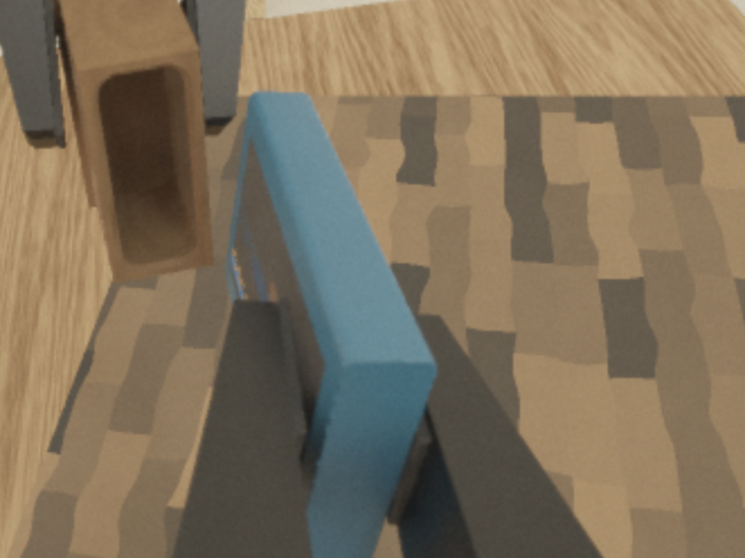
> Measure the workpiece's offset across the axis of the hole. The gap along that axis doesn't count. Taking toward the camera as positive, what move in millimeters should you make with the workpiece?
6.0 mm

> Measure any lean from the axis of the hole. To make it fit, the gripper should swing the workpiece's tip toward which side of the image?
Left

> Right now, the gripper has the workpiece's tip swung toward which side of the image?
Right

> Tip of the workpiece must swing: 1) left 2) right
1

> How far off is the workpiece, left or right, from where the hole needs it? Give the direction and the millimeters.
17.2 mm right

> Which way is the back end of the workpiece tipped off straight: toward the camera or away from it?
The back end is tipped toward the camera.

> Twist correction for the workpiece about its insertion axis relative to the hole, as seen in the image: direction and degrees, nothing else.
counterclockwise 10°
